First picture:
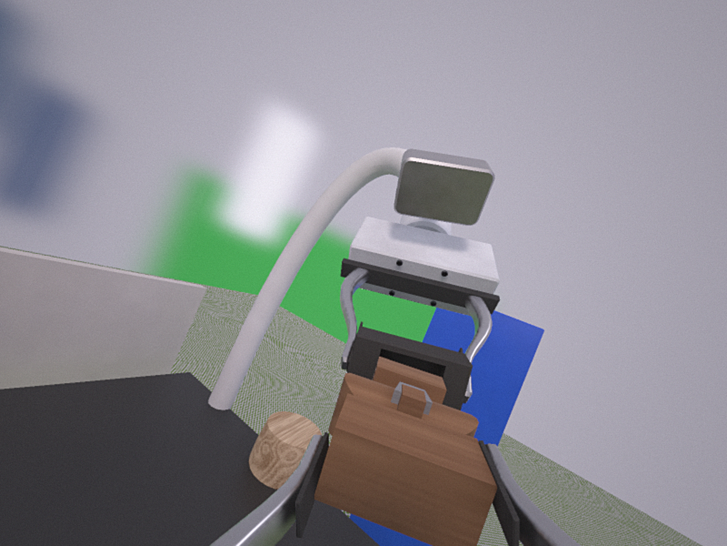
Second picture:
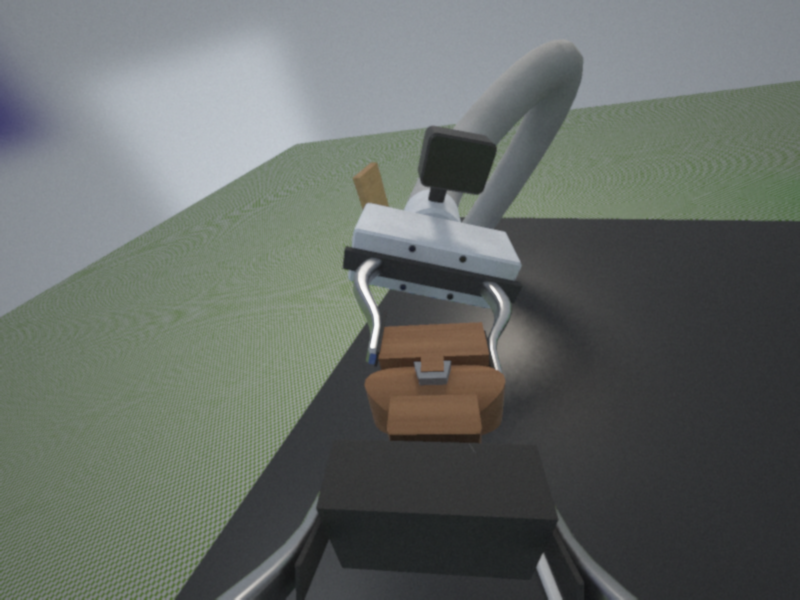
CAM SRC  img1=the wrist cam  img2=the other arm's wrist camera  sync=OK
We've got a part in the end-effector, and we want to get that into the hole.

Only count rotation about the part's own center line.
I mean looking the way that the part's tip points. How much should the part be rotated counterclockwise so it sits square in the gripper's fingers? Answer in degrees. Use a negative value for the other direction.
18

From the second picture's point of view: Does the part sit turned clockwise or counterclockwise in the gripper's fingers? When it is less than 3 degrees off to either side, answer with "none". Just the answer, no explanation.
counterclockwise

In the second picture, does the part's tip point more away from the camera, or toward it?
toward
